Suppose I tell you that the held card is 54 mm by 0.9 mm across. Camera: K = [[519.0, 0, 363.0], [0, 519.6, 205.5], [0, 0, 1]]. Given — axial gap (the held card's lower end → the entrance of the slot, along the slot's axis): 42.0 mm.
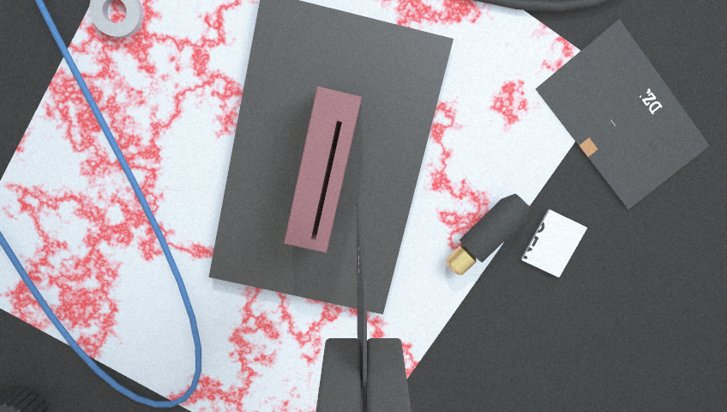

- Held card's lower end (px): (357, 261)
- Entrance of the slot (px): (326, 181)
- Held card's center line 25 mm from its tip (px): (359, 287)
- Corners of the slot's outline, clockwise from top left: (336, 120), (342, 122), (315, 239), (310, 238)
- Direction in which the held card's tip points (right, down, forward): [-0.03, -0.24, 0.97]
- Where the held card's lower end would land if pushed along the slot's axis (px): (357, 234)
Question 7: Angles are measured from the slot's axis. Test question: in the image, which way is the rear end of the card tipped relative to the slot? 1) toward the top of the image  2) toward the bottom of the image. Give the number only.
2
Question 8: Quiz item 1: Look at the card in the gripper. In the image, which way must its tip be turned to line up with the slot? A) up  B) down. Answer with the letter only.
B
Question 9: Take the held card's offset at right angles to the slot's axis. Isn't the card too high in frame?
No
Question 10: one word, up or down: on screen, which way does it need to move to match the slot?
up
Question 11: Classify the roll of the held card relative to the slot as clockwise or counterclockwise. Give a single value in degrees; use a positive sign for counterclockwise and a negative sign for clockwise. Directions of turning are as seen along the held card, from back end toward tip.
+13
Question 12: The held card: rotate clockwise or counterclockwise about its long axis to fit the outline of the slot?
Clockwise
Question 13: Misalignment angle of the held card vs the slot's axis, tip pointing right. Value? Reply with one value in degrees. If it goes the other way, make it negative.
-1
